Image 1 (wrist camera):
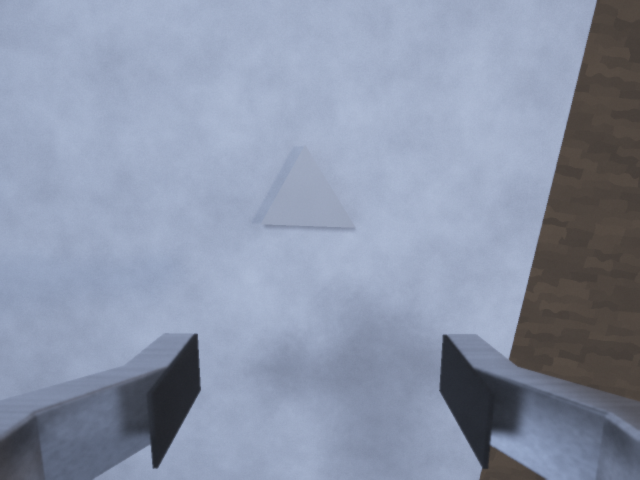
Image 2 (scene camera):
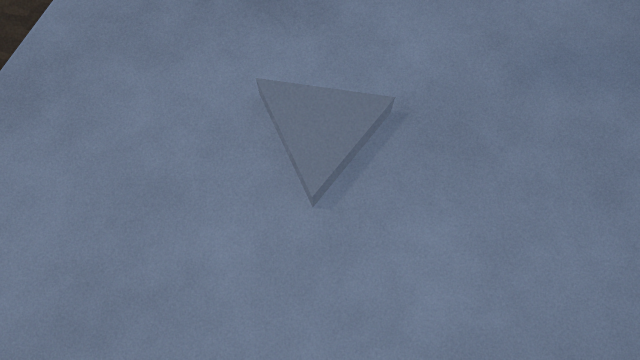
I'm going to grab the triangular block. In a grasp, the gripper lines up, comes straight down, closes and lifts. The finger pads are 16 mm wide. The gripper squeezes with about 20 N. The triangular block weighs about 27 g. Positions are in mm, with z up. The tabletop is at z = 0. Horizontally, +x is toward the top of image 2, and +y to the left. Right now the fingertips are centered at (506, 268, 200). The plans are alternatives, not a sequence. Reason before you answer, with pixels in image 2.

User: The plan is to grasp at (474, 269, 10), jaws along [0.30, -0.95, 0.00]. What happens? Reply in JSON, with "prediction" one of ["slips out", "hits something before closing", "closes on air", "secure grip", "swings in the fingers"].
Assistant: Open fingertips: (245, 142) and (369, 108)
Their height above the table: 10 mm
Way in: a finger hits the triangular block at (367, 93).
Answer: {"prediction": "hits something before closing"}

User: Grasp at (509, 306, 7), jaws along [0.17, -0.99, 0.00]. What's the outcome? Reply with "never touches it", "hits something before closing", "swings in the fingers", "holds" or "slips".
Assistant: Open fingertips: (180, 79) and (300, 63)
Their height above the table: 7 mm
Way in: clear.
Between the pads: nothing. They close 3 mm to the side of it.
Answer: never touches it
